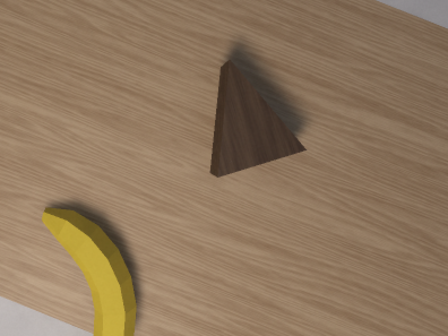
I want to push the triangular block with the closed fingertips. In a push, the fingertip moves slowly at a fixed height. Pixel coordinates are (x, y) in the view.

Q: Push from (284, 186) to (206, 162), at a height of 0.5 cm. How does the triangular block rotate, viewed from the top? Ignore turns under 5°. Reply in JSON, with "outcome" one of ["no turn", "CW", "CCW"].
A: {"outcome": "CW"}
